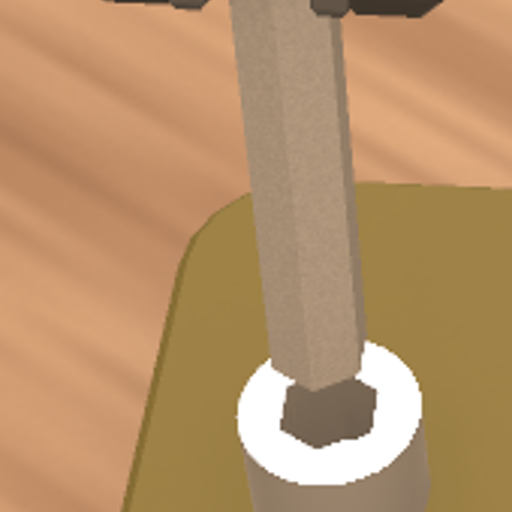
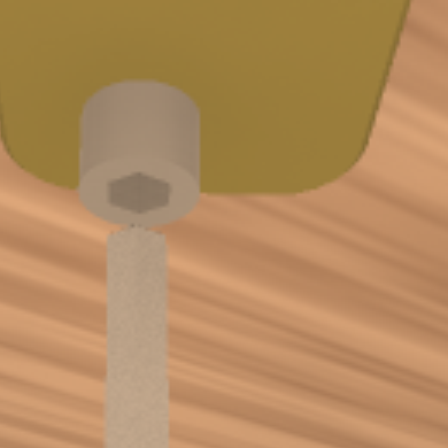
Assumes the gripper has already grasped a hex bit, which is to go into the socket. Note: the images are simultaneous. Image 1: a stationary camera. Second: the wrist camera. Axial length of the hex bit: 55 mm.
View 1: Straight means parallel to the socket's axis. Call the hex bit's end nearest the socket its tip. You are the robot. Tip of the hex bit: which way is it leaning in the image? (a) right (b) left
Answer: b

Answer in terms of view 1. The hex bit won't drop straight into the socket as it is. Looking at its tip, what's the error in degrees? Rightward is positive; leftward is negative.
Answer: -2°
